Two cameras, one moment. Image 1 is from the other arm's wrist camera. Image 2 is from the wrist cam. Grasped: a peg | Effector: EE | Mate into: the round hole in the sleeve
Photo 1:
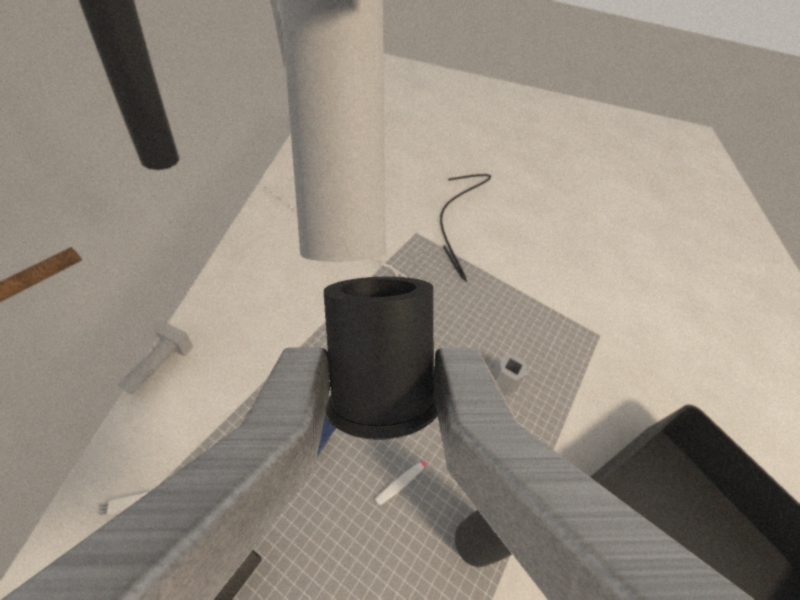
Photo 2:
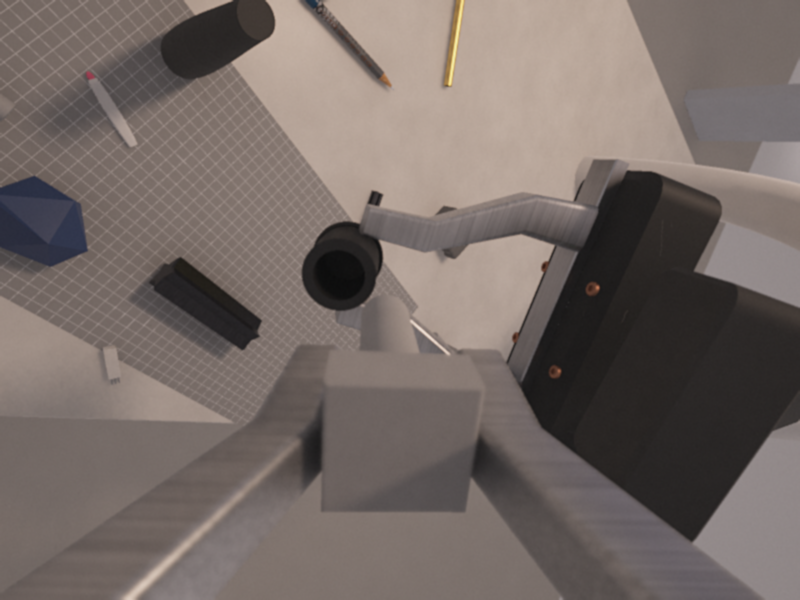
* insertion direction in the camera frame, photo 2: [-0.02, -0.31, 0.95]
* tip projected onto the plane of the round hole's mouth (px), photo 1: (347, 310)

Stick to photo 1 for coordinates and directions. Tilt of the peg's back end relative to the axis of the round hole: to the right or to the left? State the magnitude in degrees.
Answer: 1° right
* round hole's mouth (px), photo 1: (378, 287)
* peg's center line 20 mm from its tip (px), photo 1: (337, 121)
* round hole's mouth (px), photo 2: (339, 275)
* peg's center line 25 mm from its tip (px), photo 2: (389, 354)

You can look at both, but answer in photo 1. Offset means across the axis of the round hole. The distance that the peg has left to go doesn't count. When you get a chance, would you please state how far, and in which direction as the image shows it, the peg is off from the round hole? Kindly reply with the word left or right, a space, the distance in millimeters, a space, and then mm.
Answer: left 6.2 mm

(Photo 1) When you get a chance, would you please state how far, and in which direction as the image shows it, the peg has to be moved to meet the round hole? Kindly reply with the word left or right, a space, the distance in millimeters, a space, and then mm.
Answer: right 6.2 mm

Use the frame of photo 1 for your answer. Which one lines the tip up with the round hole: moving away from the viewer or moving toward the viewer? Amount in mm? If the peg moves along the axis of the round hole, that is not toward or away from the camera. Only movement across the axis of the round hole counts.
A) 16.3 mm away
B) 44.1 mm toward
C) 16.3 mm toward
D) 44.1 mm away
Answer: A

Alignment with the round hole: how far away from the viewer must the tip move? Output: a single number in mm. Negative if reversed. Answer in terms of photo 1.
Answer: +16.3
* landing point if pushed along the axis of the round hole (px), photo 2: (385, 306)

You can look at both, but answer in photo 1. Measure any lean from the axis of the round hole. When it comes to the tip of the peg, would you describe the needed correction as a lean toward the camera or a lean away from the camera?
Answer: Toward

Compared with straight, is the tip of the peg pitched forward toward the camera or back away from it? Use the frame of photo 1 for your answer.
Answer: The tip is pitched back away from the camera.
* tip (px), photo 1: (343, 252)
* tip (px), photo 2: (385, 317)
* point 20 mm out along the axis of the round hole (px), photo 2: (329, 295)
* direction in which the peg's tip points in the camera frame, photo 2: [-0.07, -0.31, 0.95]
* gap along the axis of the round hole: 10.1 mm
